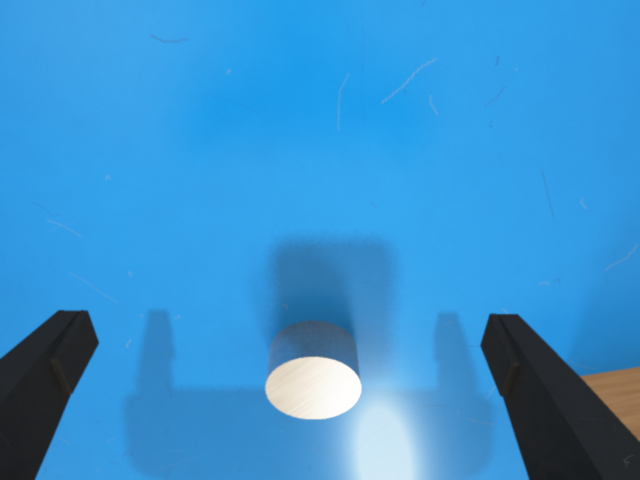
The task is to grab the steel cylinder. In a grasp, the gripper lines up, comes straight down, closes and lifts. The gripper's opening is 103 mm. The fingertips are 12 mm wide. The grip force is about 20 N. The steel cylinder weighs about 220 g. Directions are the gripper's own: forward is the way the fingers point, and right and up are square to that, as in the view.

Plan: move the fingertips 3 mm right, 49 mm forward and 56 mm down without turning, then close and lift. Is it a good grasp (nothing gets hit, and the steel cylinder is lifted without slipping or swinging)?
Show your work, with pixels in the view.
Open fingertips: [181, 341] and [426, 343]
Their height above the table: 13 mm
Way in: clear.
The fingers overlap it by 8 mm from their tips.
They meet a corner or a slope.
That's too steep for friction to hold.
Answer: No.

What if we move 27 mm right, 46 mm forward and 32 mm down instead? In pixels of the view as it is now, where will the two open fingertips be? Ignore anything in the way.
[234, 302] and [499, 304]

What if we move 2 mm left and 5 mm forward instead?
[92, 314] and [471, 317]
